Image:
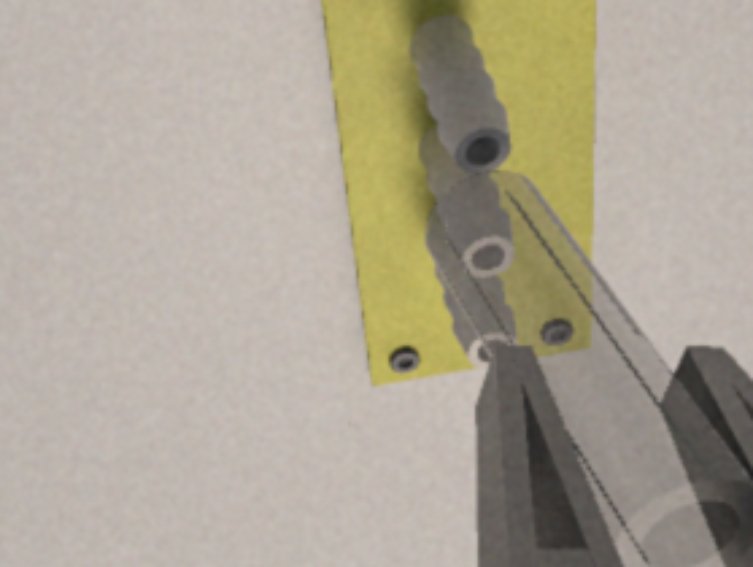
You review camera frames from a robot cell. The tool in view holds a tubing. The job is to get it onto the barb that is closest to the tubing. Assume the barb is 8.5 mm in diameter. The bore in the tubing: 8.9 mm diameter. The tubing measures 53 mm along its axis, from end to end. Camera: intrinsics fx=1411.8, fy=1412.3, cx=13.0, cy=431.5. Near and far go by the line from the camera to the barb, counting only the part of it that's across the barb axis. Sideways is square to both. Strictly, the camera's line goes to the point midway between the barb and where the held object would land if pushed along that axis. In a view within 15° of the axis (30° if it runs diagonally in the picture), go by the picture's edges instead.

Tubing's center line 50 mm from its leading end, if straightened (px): (597, 536)
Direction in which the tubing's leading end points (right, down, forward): [-0.11, -0.65, 0.75]
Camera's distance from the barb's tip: 18.4 cm
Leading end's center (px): (481, 220)
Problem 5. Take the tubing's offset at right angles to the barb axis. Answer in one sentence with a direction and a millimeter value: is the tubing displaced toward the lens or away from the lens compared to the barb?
It is displaced 2 mm away from the lens.
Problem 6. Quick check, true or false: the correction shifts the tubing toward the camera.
True
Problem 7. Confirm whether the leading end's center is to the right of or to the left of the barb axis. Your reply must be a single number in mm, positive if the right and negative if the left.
-3
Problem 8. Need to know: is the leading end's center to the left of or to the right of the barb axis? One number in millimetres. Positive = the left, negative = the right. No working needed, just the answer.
3
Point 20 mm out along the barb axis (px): (521, 250)
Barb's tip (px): (483, 151)
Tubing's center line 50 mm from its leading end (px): (675, 514)
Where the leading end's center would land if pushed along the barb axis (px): (465, 175)
